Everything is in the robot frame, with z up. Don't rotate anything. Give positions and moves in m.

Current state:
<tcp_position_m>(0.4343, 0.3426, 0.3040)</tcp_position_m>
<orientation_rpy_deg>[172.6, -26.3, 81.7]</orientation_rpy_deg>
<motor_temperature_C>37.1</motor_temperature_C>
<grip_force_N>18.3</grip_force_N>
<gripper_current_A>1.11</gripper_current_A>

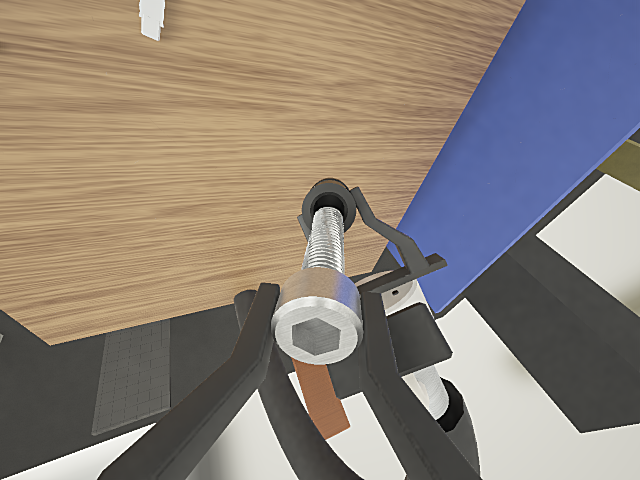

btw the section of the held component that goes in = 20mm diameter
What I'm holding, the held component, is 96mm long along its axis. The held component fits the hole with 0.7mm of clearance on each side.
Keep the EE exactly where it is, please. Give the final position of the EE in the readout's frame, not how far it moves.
(0.4343, 0.3426, 0.3040)
